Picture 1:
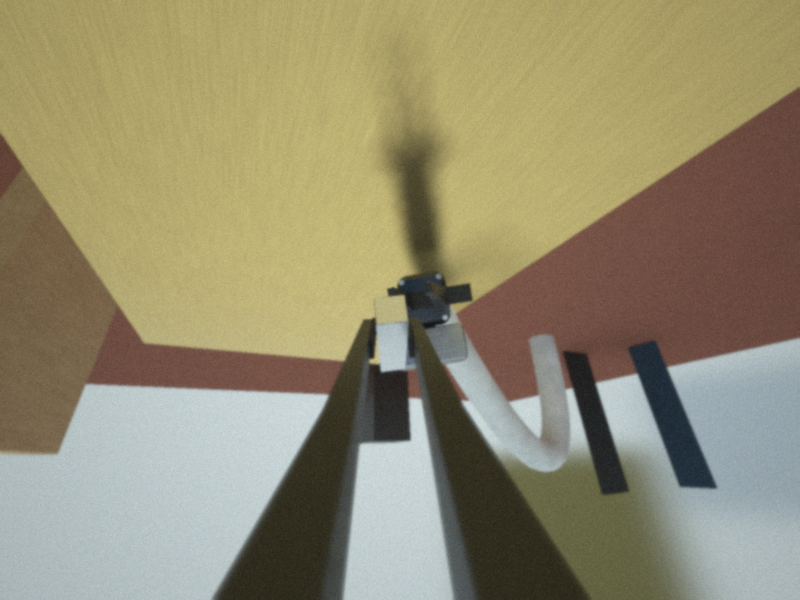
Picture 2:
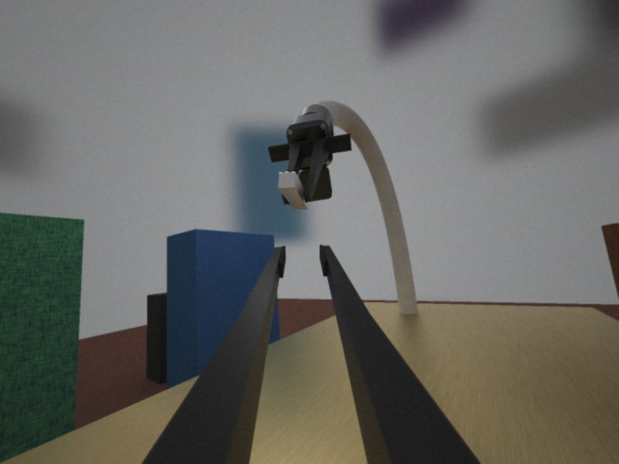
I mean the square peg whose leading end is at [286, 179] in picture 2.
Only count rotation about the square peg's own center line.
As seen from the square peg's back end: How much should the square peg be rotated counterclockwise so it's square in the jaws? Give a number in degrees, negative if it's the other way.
-5

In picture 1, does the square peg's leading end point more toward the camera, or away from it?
Away
